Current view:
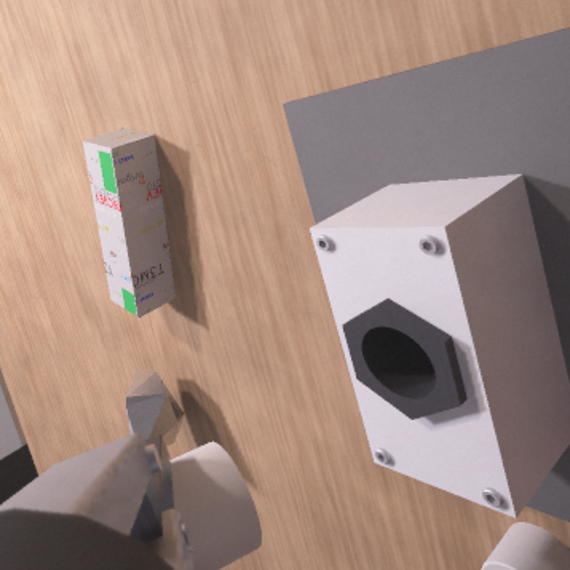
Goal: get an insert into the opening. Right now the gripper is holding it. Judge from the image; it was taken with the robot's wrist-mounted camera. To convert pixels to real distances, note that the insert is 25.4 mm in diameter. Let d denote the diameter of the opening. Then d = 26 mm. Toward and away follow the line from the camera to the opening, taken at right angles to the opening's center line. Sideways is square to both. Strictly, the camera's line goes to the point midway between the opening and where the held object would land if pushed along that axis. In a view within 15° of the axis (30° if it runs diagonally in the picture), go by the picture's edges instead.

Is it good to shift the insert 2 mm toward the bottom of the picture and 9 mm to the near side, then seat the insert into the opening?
No. That move goes the wrong way. Swing the insert's tail end 12° toward the bottom of the picture and 7° to the near side, pivoting on its leading end. Move the insert 2 mm toward the bottom of the picture and 9 mm to the far side. Then slide it straight in.
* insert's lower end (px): [232, 493]
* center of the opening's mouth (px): [396, 362]
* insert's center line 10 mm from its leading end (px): [197, 510]
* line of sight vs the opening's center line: 46°

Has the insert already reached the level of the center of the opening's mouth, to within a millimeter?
no
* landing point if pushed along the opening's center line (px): [407, 346]
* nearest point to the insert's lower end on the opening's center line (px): [225, 508]
